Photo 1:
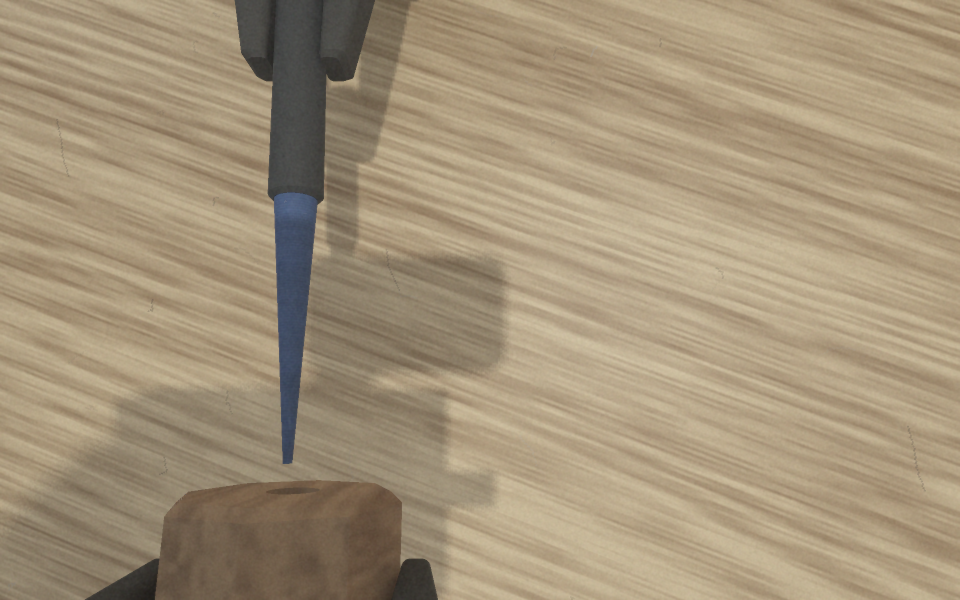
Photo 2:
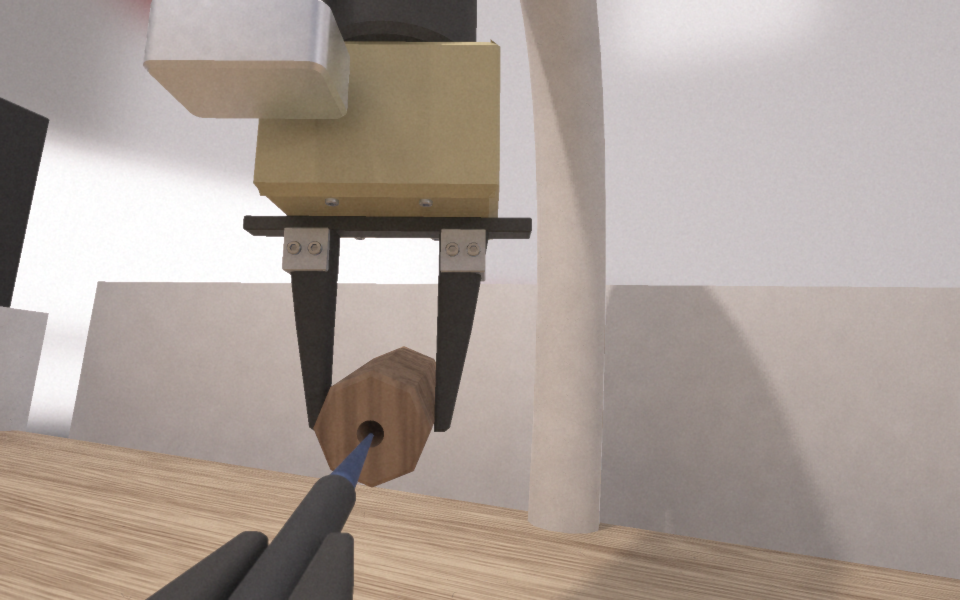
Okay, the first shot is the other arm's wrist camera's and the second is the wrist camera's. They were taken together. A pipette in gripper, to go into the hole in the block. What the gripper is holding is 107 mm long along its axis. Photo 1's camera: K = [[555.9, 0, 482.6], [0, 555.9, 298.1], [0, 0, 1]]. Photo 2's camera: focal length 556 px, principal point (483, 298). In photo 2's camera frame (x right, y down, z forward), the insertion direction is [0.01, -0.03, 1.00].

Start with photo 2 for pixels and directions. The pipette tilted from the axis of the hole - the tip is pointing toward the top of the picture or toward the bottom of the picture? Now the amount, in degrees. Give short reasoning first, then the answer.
Tip at (370, 435)
50 mm back along its center line: (336, 492)
If it were straight, that would be at (328, 492)
The difference has a component of 0.3 px toward the bottom of the picture
At about 4.02 px/mm, that's 0.3 / 4.02 = 0.1 mm
Its rear end leans asin(0.1 / 50) = 0° that way
So: 0 degrees
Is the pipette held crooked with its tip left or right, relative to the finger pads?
left
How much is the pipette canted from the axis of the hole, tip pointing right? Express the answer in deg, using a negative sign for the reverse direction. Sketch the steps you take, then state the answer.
Tip at (370, 435)
50 mm back along its center line: (336, 492)
If it were straight, that would be at (328, 492)
The difference has a component of 8.0 px right
At about 4.05 px/mm, that's 8.0 / 4.05 = 2.0 mm
Its rear end leans asin(2.0 / 50) = 2° that way, so its tip points left
So: -2
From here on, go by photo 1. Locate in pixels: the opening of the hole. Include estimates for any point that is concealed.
(293, 490)
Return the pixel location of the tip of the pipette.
(287, 463)
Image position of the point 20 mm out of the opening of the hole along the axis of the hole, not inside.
(300, 381)
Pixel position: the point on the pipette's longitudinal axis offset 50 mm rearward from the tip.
(295, 209)
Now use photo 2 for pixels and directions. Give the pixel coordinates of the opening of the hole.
(370, 433)
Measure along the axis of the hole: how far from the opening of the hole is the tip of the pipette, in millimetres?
4.9 mm
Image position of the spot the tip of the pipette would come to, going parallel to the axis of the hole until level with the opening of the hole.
(373, 431)
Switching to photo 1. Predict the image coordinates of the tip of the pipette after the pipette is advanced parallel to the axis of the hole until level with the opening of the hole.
(285, 491)
